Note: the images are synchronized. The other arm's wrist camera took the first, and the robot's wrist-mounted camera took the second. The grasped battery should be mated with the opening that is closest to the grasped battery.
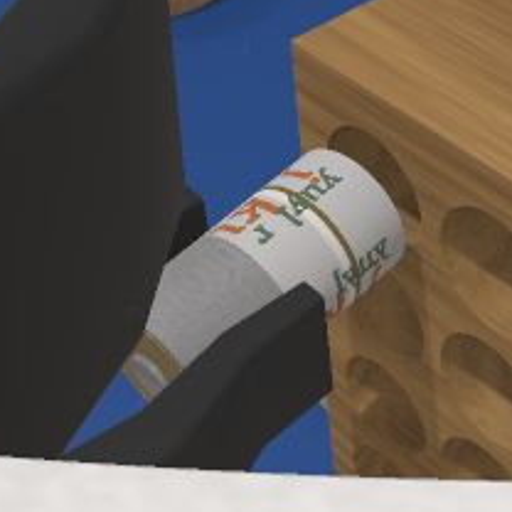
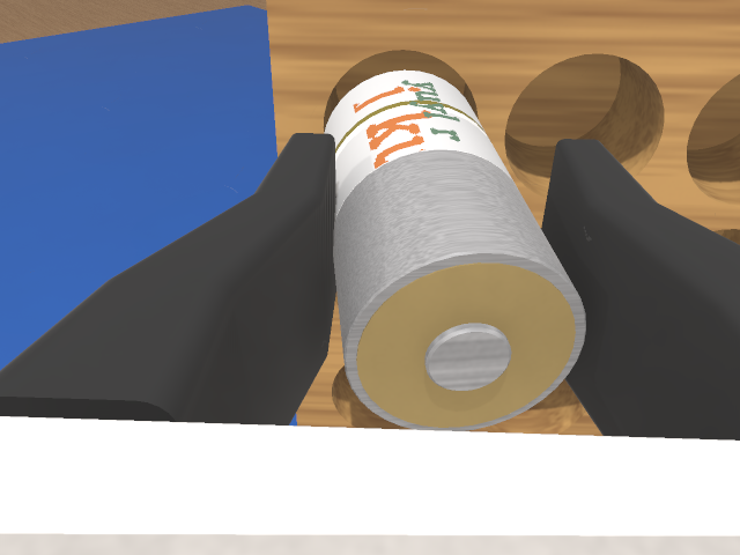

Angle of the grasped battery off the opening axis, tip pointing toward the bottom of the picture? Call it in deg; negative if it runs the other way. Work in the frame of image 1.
-8

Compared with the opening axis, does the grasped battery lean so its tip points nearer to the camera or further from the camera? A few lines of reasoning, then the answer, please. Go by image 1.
If it were straight, the grasped battery would be seen about 62° from end-on
It's seen about 59° from end-on
Its back end leans 62 - 59 = 3° nearer to the camera, so its tip points further from the camera
So: Further

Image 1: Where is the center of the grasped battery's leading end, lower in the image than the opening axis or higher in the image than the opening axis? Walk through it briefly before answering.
Tip at (352,207), opening at (372,190)
Gap along the axis ≈ 5.2 mm
Pushed straight in, it lands at (373,194)
Its miss has a component of 4.1 px toward the bottom of the picture
Scale that way ≈ 5.4 px/mm
Offset = 4.1 / 5.4 = 0.8 mm
So: Lower

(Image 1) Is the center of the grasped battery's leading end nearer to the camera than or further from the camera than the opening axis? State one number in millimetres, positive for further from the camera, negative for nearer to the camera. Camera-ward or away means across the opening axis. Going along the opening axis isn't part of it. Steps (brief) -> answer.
Image 1: tip at (352,207), opening at (372,190)
Image 2: tip at (400,146), opening at (400,128)
Let g be the gap along the axis, d the offset away from image 1's camera, and s the offset downward in image 1
s ≈ 0.8 mm
In image 1 it looks 4.9 mm out along the axis: 0.88 g + 0.48 d = 4.9
In image 2 it looks 0.0 mm across the axis (right is positive): -0.71 d + 0.71 s = 0.0
Solving: g = 5.1 mm, d = 0.8 mm
So: 0.8

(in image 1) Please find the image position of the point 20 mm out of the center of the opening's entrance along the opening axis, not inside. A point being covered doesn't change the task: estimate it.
(288,240)

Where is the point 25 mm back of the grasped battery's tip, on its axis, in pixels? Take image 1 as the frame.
(257,287)

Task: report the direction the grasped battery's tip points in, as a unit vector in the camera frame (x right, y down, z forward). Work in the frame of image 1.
[0.64, -0.55, 0.54]

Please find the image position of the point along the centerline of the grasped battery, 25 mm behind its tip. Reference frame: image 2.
(426,227)

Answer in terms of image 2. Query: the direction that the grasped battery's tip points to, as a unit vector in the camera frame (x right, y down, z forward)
[-0.10, -0.60, 0.80]

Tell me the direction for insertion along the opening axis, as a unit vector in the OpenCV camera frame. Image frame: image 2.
[0.03, -0.56, 0.83]

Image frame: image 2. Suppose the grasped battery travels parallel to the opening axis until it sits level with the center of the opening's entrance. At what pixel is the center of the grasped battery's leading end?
(400,135)

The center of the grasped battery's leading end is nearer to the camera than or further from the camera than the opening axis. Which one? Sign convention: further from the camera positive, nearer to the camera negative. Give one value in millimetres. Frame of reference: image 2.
1.1

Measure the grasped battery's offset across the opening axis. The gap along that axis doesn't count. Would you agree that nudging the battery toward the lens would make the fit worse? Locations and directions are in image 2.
No

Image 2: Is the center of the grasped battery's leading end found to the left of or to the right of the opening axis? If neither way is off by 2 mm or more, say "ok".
ok
